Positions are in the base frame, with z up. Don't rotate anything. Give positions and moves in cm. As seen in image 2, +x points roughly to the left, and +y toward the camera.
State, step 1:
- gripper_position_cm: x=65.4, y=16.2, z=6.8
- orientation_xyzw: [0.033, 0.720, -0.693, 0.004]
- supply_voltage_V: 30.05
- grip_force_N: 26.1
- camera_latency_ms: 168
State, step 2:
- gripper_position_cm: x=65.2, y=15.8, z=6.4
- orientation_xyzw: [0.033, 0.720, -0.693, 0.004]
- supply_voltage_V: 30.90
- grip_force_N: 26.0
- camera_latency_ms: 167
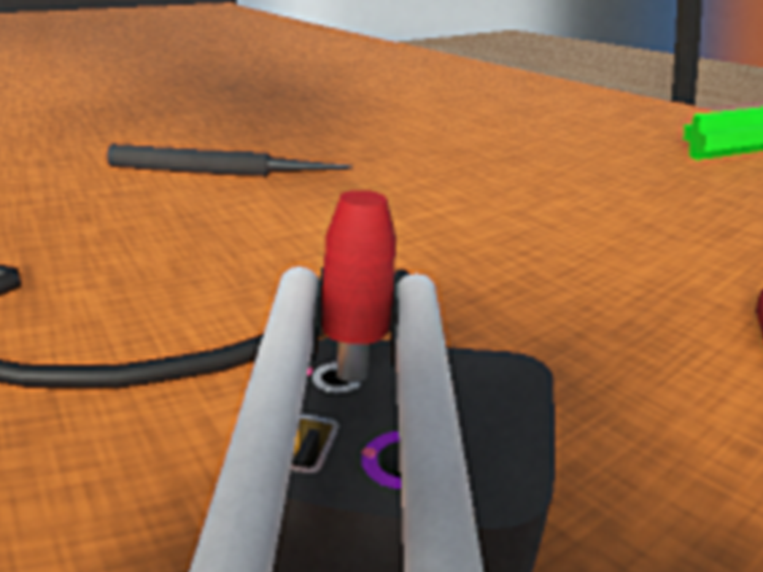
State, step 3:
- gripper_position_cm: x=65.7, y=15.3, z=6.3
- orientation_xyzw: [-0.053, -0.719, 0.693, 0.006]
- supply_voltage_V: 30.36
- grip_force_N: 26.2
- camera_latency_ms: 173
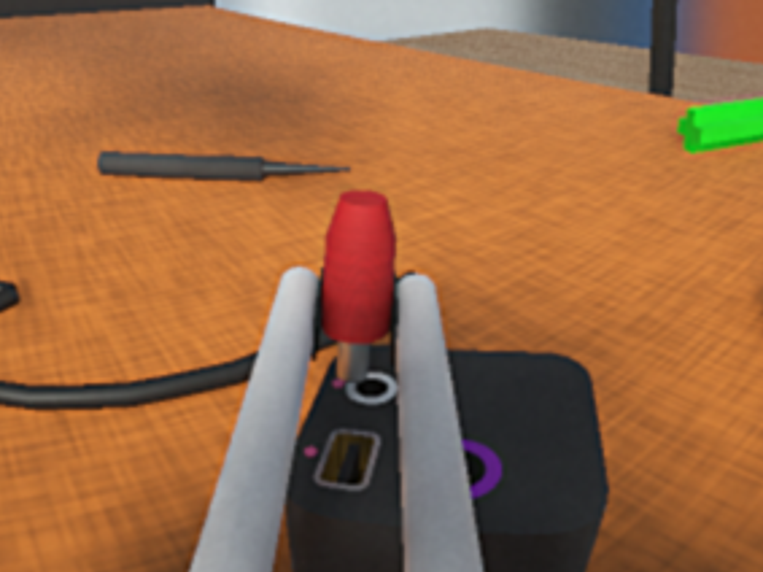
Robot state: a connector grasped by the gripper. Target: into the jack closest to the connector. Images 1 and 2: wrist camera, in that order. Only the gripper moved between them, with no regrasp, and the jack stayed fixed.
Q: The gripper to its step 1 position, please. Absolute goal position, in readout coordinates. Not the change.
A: x=65.4, y=16.2, z=6.8

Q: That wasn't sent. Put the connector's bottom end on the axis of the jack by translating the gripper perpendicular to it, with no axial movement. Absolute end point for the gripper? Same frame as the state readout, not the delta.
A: x=65.4, y=15.5, z=6.3
